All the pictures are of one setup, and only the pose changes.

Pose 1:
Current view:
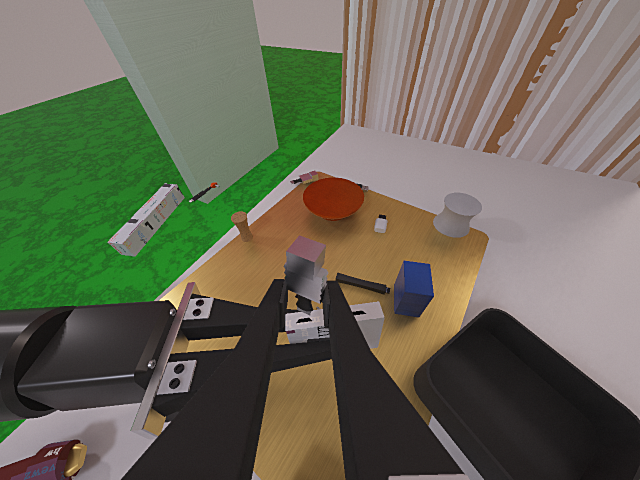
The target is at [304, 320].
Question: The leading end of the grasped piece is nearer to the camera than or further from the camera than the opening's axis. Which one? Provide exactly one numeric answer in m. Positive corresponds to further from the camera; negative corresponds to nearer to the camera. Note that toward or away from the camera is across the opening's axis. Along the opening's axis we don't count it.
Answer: -0.0007
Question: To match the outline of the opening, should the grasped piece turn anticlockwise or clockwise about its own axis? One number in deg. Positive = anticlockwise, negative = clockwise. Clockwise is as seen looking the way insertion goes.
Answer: 31
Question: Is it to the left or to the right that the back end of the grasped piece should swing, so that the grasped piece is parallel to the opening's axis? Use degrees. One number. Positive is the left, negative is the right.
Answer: 7
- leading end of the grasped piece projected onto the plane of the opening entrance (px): [306, 320]

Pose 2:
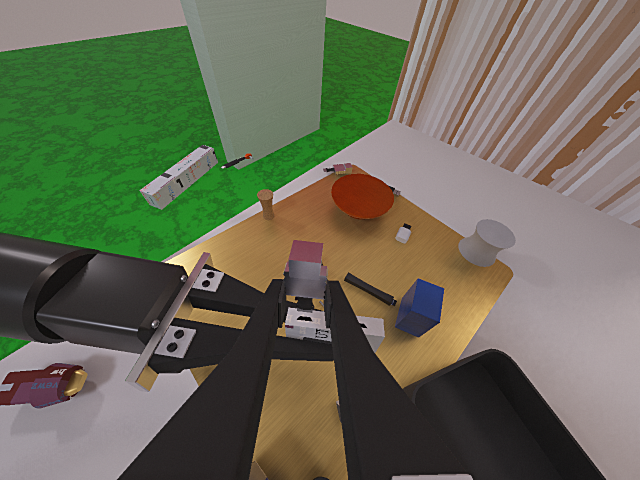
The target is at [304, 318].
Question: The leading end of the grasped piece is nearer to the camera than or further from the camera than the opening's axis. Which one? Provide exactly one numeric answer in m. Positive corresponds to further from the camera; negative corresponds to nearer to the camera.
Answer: 0.0000
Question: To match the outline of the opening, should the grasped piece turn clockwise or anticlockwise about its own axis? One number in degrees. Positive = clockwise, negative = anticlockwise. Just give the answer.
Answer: 0
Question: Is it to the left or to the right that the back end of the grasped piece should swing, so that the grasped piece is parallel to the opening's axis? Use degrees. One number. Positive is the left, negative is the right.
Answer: 0
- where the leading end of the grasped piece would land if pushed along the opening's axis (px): [304, 318]

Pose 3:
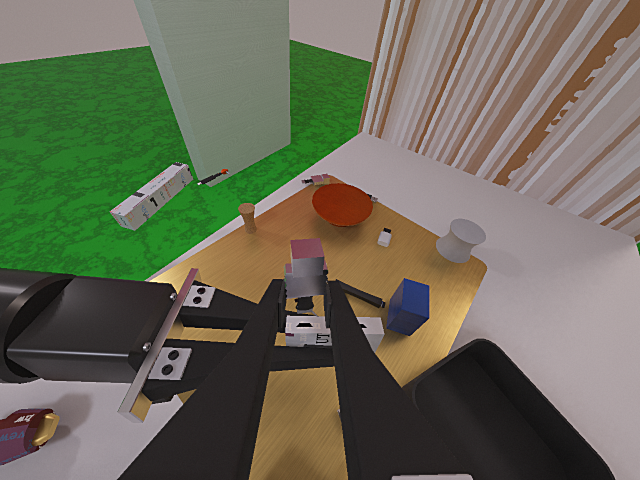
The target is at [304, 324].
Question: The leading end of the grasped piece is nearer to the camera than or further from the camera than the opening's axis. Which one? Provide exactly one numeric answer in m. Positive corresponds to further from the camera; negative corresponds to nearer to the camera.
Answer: 0.0018
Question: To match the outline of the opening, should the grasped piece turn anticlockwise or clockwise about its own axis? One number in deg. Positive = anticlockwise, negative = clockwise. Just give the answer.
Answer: -9
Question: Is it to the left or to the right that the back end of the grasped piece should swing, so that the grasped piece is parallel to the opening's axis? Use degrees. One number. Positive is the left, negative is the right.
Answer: 0
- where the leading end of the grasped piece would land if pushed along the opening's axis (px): [304, 322]

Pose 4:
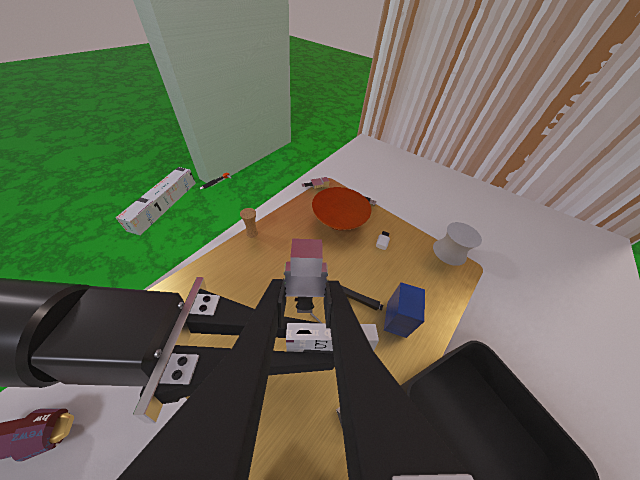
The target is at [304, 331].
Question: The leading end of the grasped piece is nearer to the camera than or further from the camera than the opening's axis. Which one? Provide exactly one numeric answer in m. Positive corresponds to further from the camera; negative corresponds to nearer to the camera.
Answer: 0.0000
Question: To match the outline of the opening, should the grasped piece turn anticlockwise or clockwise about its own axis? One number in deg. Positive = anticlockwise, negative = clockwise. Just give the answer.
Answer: 0
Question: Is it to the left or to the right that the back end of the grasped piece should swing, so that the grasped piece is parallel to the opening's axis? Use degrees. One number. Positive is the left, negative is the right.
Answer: 0
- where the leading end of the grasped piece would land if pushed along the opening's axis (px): [304, 331]

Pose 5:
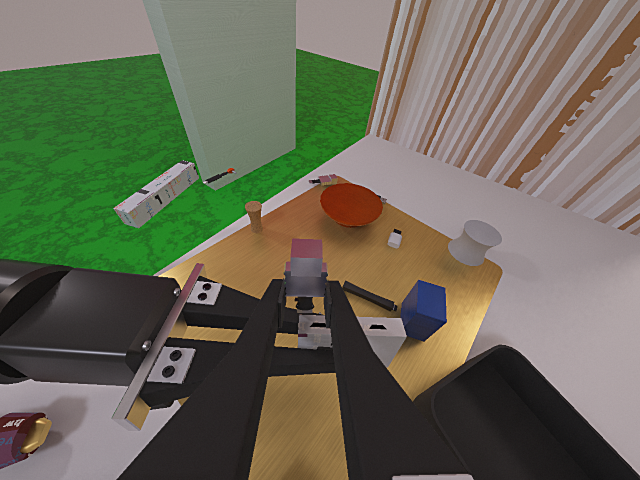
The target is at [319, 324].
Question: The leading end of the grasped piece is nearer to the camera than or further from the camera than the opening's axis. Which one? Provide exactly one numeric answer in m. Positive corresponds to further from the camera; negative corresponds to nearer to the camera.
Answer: 0.0082
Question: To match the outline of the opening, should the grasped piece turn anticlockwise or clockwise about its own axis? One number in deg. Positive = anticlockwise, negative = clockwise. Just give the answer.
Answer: -1
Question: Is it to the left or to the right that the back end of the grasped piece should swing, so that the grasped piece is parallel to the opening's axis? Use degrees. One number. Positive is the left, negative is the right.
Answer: 0
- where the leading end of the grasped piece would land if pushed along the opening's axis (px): [304, 311]

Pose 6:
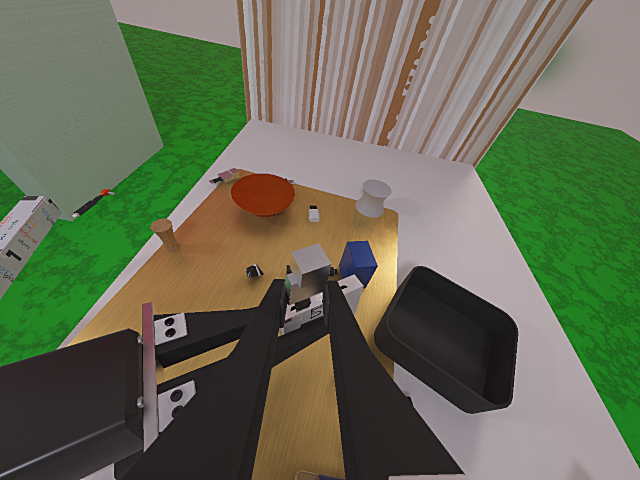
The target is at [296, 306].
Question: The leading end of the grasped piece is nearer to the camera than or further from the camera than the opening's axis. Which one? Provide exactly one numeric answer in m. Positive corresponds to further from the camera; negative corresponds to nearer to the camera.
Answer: -0.0074
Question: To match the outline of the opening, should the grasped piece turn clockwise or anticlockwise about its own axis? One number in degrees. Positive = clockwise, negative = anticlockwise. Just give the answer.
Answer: -1
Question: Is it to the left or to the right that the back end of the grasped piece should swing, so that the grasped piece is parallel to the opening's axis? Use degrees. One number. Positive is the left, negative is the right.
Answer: 4
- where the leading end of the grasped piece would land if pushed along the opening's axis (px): [301, 316]
